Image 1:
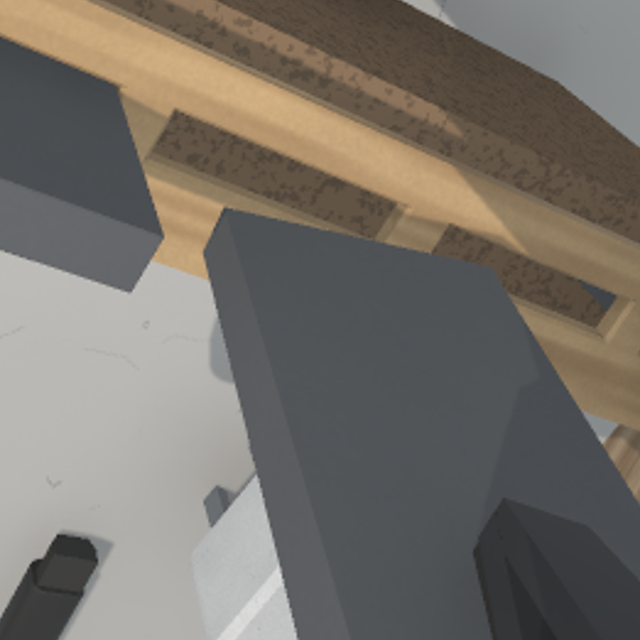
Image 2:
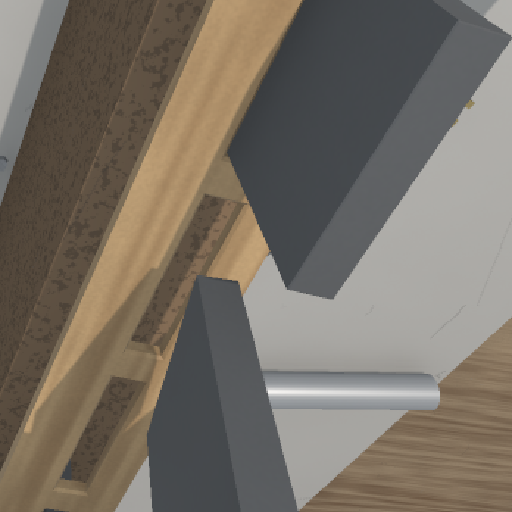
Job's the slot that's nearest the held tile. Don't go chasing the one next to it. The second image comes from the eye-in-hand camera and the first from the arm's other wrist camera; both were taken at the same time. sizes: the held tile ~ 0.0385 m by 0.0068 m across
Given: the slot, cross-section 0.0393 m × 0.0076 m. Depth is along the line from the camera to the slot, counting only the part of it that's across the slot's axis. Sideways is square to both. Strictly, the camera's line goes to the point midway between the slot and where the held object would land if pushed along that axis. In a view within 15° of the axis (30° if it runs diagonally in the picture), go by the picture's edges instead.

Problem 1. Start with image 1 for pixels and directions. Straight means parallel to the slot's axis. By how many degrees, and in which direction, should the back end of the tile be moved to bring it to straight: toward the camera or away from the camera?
2°, toward the camera

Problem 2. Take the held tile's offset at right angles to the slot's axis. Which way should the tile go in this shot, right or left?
It should go left.

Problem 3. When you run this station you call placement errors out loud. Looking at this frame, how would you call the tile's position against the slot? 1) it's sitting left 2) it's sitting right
2

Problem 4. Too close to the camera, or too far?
Too far.

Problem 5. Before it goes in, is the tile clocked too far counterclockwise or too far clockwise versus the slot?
counterclockwise

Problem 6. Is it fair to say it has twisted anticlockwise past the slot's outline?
Yes

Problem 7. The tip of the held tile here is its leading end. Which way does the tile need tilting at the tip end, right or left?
Left

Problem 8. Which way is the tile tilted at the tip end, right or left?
Right

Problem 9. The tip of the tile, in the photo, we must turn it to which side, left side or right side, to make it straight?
left
